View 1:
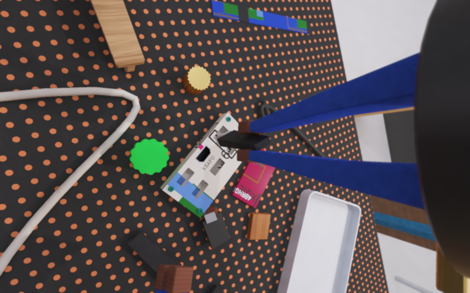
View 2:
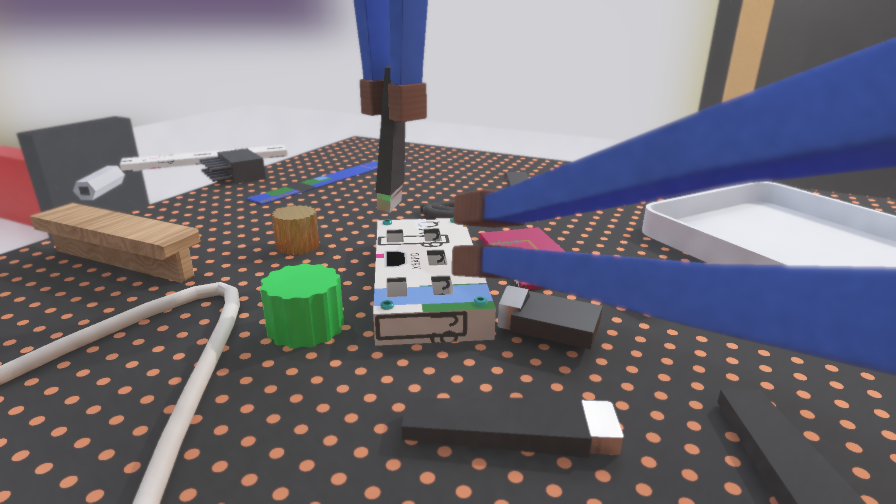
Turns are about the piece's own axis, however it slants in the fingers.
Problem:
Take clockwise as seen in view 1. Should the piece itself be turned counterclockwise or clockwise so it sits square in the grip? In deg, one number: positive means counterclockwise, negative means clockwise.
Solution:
-31
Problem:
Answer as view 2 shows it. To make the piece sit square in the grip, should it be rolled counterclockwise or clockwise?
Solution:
Clockwise
